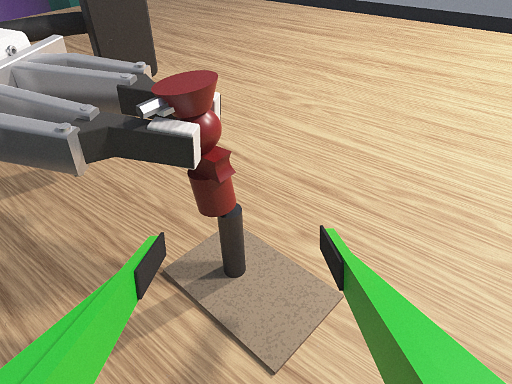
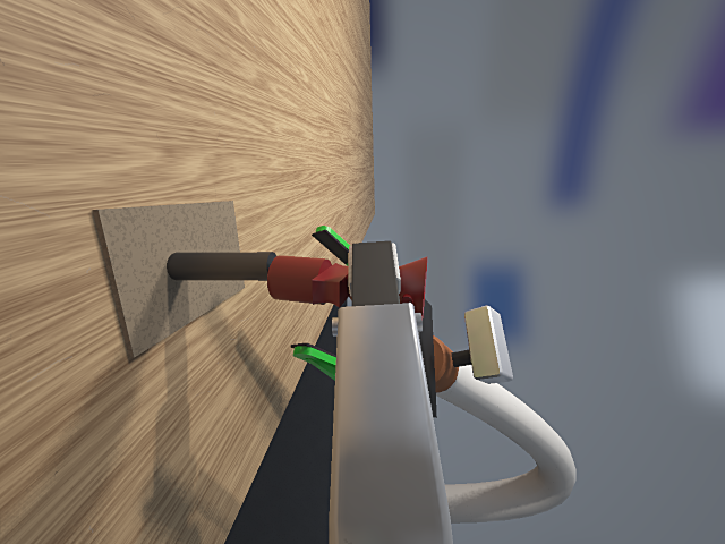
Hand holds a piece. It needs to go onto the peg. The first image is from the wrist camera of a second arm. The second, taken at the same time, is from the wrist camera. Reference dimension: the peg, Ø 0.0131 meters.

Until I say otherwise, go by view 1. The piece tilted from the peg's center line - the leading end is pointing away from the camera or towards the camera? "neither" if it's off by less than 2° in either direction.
towards

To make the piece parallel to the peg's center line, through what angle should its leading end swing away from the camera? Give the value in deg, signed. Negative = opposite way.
4

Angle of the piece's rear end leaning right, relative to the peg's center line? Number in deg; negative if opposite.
-7

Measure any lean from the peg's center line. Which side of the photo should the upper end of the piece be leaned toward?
The right.

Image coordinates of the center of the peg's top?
(229, 209)

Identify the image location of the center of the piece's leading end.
(217, 204)

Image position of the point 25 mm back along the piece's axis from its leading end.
(206, 163)

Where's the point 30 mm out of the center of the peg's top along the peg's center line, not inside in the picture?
(224, 161)

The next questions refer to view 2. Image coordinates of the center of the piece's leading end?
(278, 277)

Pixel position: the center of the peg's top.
(273, 266)

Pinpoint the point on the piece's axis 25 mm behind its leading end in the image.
(332, 282)

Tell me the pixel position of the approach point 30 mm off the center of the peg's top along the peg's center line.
(338, 266)

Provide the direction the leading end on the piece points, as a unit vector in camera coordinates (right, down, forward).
[-0.97, -0.08, 0.21]

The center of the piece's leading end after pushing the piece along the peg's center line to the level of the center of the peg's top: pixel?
(270, 277)

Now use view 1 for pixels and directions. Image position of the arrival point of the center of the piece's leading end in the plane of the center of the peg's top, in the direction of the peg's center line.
(218, 210)
